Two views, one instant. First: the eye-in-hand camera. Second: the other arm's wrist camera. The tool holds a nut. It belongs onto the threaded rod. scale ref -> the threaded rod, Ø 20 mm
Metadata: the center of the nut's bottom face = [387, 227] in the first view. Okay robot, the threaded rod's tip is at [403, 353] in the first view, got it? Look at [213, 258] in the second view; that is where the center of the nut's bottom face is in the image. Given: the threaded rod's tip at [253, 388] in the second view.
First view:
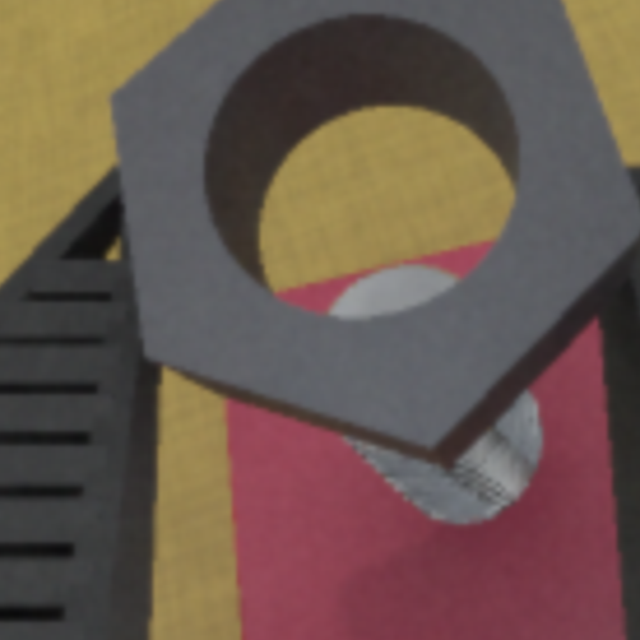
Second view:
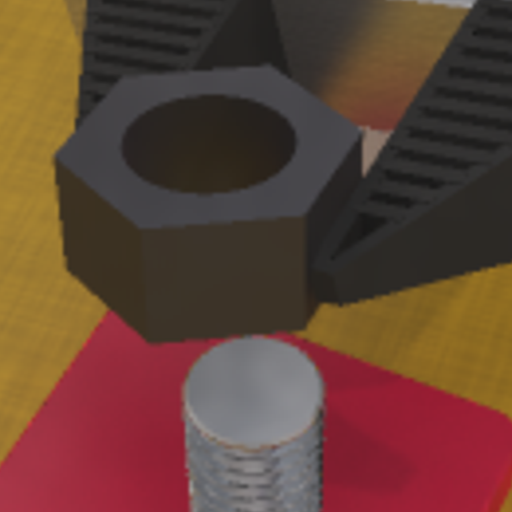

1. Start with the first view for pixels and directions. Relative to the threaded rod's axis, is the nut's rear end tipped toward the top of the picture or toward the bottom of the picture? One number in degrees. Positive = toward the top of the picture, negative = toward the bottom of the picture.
-9.1
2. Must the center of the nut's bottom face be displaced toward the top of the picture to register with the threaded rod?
No
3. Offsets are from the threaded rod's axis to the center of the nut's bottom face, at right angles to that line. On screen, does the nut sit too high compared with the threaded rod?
Yes
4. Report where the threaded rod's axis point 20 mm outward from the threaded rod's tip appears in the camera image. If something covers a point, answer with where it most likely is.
[350, 276]
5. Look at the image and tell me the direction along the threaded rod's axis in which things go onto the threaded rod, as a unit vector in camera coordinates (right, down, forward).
[0.30, 0.55, 0.78]
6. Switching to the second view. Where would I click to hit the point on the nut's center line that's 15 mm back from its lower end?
[209, 157]
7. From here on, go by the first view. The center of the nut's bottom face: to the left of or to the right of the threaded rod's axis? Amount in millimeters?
Right, 4.4 mm
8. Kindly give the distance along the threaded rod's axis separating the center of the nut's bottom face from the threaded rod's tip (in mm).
25.0 mm
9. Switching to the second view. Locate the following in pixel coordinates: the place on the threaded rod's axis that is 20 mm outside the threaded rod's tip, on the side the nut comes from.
[251, 291]
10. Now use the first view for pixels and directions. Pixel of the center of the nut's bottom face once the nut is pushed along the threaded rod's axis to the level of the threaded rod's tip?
[447, 333]
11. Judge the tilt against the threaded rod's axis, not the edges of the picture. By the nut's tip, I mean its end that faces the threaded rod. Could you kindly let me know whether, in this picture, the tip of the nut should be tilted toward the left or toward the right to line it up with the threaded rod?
The tip should be tilted toward the right.
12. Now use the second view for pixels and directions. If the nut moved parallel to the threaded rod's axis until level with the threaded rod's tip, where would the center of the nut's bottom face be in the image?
[219, 382]
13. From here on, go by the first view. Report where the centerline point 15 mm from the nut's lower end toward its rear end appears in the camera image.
[361, 166]
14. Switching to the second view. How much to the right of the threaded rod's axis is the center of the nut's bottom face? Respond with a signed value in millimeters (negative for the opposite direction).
-4.5
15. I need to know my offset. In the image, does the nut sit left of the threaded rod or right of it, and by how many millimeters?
Left of it, 4.5 mm
